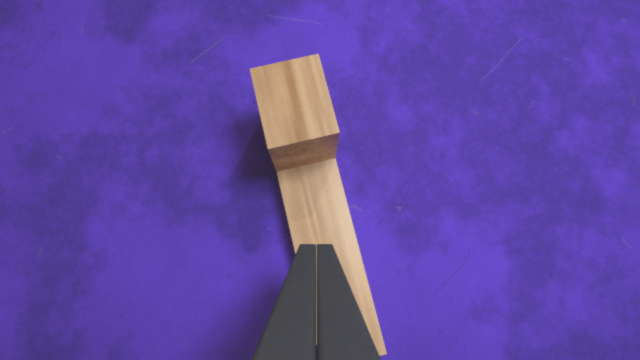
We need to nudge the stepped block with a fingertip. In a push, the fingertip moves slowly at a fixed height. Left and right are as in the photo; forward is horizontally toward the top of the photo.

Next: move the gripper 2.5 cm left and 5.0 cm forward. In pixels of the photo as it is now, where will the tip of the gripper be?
(258, 136)

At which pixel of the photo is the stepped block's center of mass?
(308, 173)

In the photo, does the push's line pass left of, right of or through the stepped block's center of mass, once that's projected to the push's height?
Left of it

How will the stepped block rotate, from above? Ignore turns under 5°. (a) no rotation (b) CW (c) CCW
b

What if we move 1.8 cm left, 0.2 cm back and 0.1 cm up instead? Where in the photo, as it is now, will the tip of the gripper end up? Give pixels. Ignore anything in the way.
(272, 257)

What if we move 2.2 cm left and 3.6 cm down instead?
(271, 256)
